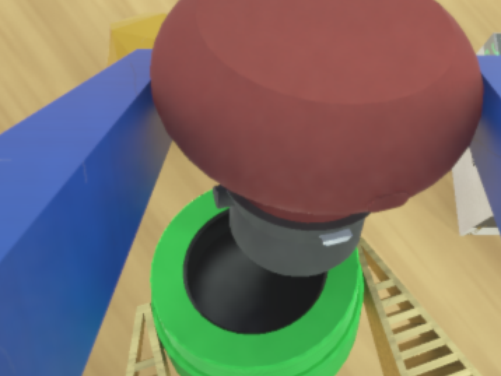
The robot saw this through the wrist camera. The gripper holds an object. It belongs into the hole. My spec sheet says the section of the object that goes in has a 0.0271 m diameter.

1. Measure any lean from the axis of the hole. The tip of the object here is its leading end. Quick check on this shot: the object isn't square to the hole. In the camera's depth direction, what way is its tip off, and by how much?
Toward the camera, 9°

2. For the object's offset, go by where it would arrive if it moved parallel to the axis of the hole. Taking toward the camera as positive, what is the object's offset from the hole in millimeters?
-5.6 mm

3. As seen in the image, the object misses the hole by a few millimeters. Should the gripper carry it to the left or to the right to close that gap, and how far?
To the left, 8.7 mm

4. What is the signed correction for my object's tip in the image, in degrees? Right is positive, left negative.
7°
